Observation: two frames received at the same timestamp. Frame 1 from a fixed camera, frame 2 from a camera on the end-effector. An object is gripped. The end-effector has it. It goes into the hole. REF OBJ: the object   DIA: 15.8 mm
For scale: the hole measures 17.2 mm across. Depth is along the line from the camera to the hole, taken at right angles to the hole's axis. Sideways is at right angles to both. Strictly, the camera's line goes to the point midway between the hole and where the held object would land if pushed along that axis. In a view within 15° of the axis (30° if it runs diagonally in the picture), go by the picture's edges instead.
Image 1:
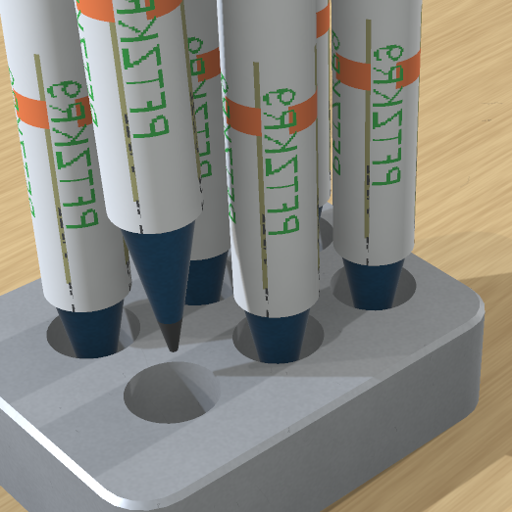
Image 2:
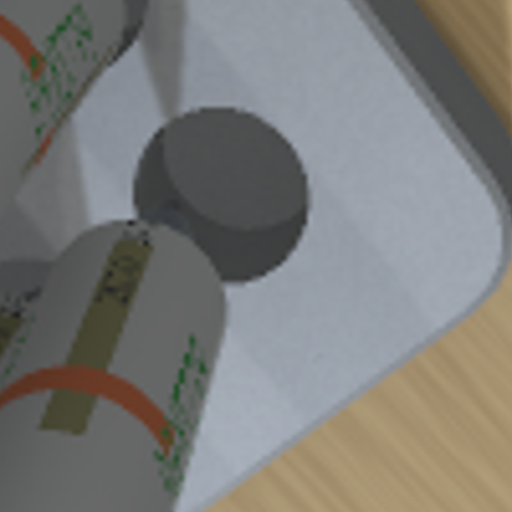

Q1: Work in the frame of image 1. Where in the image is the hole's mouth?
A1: (172, 391)
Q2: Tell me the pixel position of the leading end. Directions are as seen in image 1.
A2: (173, 349)
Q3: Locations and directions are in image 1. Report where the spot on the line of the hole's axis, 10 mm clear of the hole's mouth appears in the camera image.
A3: (168, 347)
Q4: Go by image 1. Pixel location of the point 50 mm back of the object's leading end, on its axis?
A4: (142, 105)
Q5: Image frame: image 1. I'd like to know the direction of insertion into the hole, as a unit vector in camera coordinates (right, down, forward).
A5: [-0.05, 0.81, 0.59]
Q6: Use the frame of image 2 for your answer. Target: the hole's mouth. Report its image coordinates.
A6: (221, 197)
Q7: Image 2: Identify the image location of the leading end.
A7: (173, 208)
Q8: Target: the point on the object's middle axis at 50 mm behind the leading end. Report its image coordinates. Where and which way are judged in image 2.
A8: (108, 385)
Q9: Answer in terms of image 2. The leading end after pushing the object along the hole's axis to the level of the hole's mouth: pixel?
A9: (182, 190)
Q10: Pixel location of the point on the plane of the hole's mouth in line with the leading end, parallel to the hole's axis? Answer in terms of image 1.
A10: (176, 378)
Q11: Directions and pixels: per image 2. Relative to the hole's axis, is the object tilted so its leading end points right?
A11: No
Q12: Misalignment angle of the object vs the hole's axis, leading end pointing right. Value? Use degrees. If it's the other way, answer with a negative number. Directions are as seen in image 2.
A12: -2
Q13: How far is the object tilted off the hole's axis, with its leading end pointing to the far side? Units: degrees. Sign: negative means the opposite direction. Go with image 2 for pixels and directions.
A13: 0
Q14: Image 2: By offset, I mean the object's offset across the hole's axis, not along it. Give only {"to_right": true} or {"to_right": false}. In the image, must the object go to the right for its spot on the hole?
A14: {"to_right": true}
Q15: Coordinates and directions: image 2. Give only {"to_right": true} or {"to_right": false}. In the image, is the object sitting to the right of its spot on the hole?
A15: {"to_right": false}
